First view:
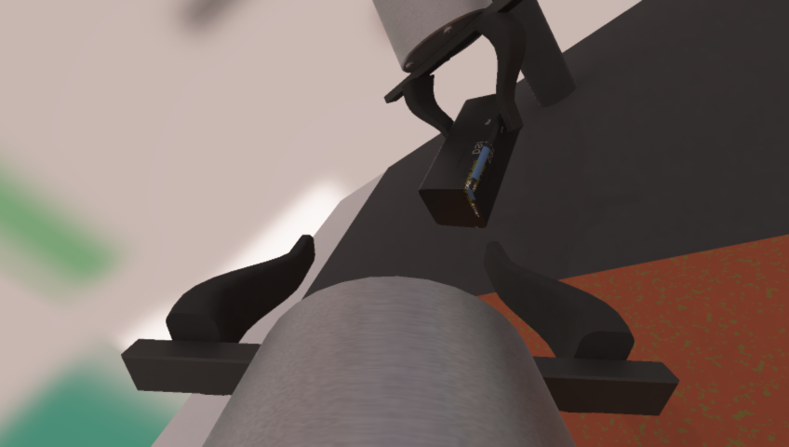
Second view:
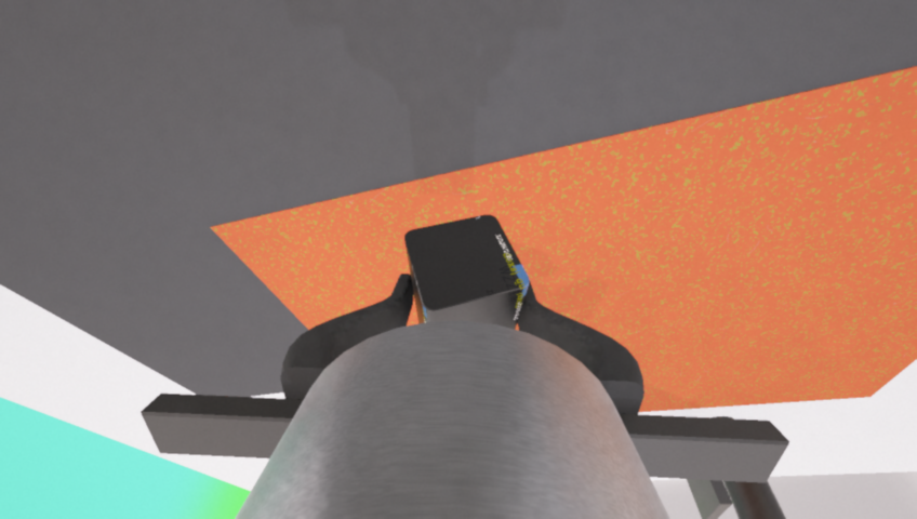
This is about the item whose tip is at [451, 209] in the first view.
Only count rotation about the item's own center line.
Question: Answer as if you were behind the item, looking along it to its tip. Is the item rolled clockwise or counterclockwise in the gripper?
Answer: Counterclockwise

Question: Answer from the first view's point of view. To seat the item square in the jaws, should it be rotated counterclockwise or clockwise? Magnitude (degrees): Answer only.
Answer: 19° counterclockwise
